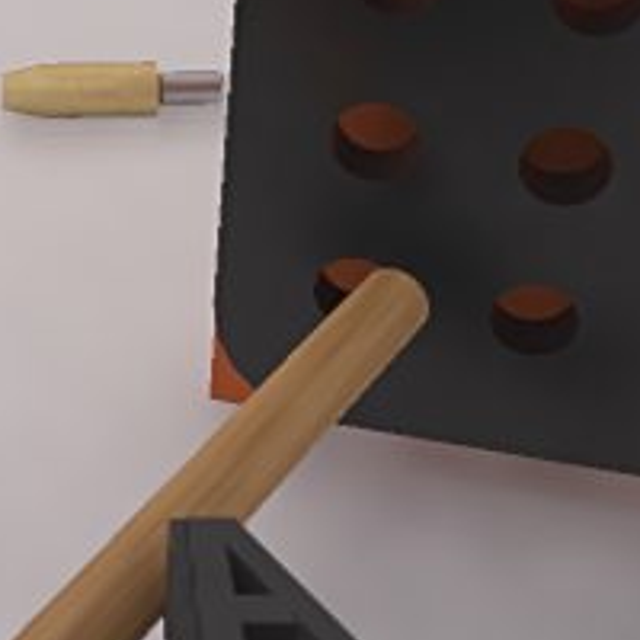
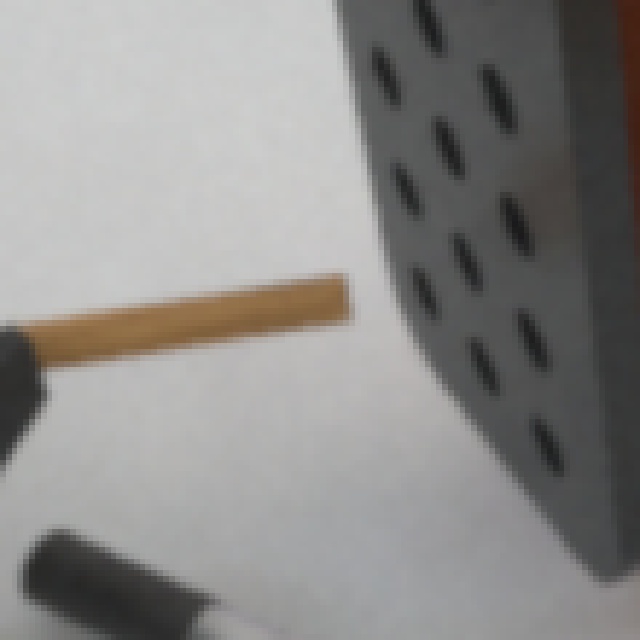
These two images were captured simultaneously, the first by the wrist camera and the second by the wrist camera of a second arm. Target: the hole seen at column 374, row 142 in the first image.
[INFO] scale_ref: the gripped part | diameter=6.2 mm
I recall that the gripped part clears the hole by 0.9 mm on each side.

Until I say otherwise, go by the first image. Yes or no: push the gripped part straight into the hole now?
No. Swing the gripped part's tail end 22° right, pivoting on its leading end. Shift the gripped part 0.4 cm left and 0.9 cm towards the camera. Then guide it straight in.
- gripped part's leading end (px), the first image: (395, 300)
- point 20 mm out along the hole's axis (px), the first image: (354, 257)
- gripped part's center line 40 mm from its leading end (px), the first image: (141, 573)
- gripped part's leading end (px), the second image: (347, 297)
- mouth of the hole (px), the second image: (406, 189)
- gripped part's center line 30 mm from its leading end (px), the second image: (103, 336)
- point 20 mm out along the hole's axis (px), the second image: (256, 248)
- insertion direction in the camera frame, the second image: [0.86, -0.40, 0.33]
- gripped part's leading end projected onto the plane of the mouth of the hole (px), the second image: (430, 264)
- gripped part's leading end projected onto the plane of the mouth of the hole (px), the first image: (403, 234)
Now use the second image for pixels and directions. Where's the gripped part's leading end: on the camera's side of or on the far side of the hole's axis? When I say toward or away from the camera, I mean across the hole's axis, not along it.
far side
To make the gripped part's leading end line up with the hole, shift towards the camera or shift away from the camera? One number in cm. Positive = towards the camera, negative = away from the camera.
0.3
